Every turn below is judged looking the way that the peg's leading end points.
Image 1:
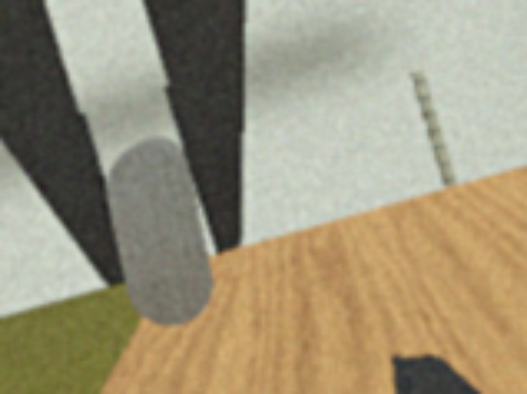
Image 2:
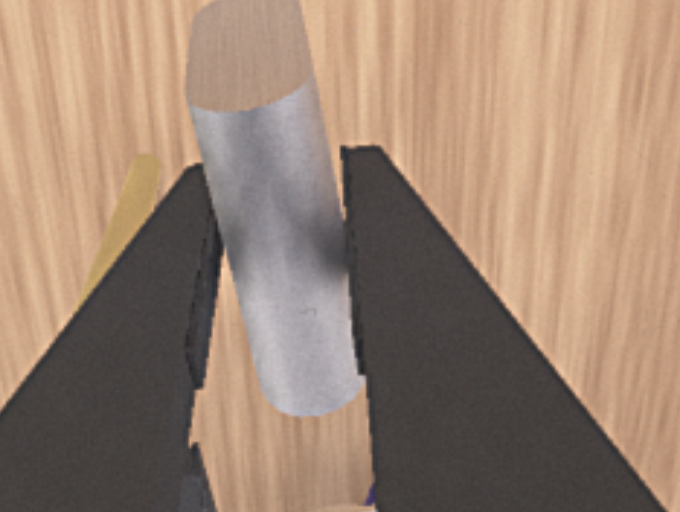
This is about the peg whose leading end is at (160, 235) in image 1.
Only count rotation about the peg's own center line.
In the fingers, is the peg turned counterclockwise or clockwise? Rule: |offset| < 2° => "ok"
counterclockwise
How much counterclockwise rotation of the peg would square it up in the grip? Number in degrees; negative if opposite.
-5
